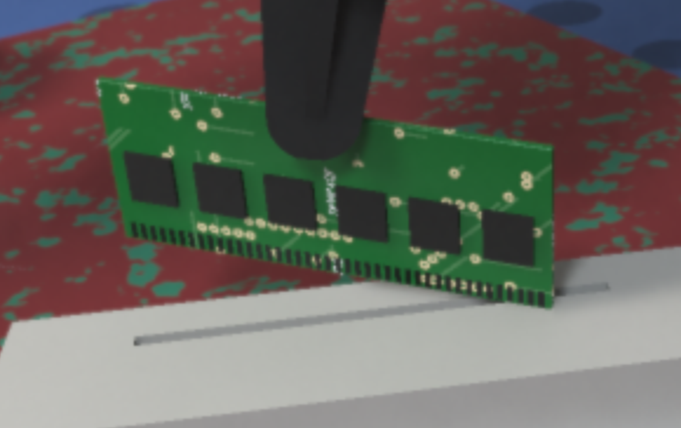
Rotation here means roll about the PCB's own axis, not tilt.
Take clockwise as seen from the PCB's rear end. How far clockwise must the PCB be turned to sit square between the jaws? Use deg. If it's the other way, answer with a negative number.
-23
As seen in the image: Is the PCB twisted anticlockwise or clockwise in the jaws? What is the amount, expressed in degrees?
23° clockwise
